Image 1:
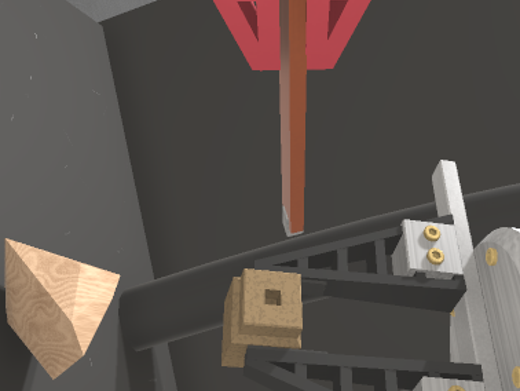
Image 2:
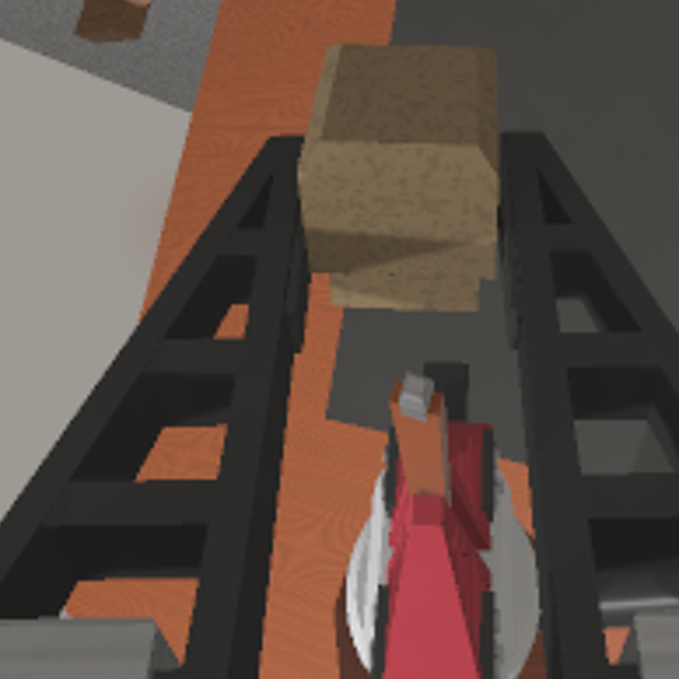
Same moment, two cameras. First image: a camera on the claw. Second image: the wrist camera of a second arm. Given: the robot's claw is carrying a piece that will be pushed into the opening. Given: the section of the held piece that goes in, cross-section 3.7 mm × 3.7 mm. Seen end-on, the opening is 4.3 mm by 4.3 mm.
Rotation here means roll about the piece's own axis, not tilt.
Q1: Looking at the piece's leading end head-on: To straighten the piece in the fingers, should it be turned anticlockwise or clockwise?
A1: anticlockwise

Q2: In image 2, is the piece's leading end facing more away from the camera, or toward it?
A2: toward
